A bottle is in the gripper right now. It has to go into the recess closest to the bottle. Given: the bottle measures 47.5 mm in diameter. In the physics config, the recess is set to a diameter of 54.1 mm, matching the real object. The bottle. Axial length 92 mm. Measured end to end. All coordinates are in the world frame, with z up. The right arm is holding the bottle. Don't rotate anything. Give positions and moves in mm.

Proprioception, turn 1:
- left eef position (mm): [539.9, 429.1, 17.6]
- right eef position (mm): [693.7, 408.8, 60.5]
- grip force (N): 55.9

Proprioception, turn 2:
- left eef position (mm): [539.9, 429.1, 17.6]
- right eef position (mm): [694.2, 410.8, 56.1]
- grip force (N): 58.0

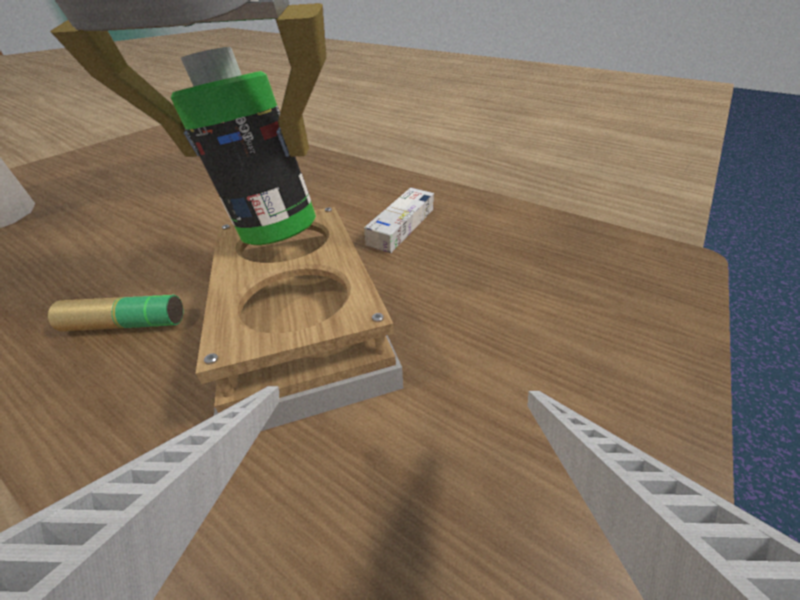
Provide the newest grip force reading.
58.0 N
